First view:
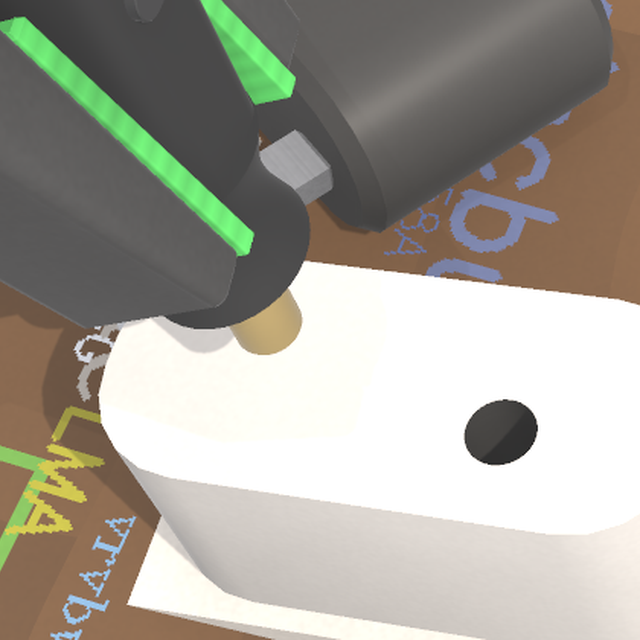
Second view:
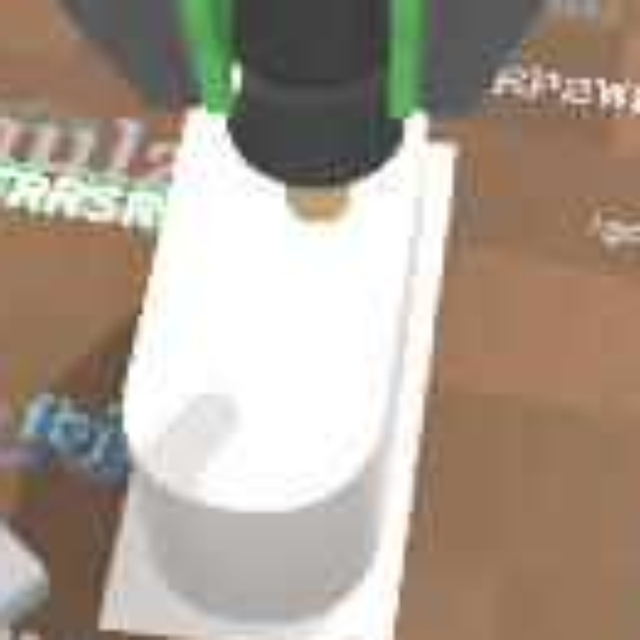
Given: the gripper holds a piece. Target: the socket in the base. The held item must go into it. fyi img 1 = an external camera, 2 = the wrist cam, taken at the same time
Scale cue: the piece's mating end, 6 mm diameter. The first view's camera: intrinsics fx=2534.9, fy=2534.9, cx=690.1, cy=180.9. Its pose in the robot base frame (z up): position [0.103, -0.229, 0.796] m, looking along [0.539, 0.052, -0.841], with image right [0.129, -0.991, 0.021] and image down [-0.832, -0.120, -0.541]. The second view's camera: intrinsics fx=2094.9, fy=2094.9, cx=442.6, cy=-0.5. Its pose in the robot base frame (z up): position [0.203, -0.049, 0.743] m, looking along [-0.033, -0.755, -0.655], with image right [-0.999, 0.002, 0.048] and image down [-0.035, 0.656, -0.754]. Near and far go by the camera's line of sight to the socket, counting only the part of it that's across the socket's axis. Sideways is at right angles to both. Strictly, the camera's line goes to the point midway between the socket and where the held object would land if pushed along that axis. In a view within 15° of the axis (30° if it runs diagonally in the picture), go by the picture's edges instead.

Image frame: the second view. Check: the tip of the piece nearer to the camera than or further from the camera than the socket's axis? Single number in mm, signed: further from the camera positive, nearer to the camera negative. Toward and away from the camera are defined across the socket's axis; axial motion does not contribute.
-17.1
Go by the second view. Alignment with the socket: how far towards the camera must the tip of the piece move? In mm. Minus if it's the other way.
-17.1
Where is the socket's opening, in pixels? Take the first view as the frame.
(500, 432)
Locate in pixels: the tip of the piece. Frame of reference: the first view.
(269, 327)
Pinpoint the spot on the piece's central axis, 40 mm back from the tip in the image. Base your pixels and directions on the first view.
(112, 47)
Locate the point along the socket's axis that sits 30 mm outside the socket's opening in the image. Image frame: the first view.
(421, 252)
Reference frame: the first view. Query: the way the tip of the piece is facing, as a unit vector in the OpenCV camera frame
[0.16, 0.57, 0.81]
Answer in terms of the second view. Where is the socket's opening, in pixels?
(330, 149)
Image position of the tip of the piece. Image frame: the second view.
(318, 198)
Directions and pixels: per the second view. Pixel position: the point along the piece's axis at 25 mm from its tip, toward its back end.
(314, 32)
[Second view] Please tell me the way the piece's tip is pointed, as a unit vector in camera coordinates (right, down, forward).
[-0.03, 0.62, 0.78]
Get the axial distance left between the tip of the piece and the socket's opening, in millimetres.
16.9 mm
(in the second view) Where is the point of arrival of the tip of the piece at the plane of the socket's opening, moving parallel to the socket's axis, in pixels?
(321, 293)
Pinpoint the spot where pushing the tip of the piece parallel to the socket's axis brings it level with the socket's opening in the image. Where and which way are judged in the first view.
(322, 422)
